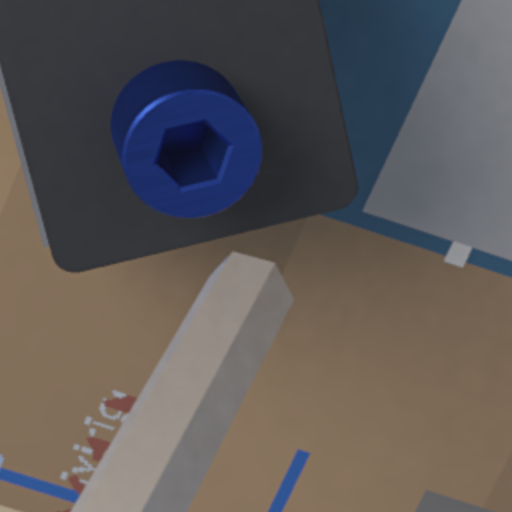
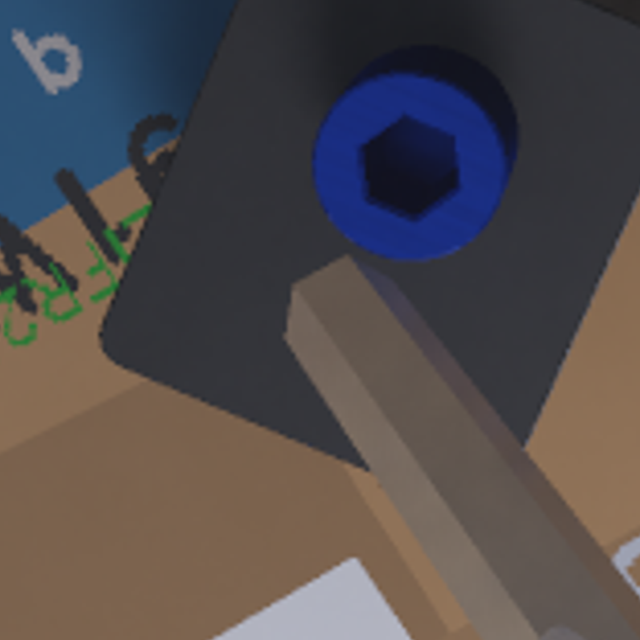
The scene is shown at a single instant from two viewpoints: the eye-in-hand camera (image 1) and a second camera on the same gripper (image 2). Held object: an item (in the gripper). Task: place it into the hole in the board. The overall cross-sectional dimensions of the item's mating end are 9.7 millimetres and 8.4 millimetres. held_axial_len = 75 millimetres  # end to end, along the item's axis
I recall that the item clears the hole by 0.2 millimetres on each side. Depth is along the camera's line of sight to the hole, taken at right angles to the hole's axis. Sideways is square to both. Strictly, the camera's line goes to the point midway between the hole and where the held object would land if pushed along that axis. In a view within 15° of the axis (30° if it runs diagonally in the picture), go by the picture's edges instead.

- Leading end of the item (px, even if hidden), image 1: (252, 284)
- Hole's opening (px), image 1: (192, 156)
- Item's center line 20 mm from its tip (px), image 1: (194, 390)
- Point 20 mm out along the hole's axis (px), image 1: (222, 217)
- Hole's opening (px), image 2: (408, 168)
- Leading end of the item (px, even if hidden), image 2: (336, 306)
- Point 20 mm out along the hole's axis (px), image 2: (374, 227)
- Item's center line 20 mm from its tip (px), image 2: (425, 429)
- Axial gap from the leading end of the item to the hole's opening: 39.2 mm
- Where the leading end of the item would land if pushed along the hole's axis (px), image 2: (409, 175)
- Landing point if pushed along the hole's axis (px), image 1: (189, 152)
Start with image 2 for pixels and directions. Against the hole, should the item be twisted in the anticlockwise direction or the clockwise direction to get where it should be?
anticlockwise
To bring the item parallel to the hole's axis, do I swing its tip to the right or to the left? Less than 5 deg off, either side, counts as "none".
Right
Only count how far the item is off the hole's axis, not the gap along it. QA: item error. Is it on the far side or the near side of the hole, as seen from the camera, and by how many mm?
Far side, 0.6 mm
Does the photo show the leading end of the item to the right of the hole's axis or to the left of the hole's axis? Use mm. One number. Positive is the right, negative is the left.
0.4
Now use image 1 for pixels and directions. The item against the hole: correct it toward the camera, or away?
away
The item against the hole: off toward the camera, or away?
toward the camera
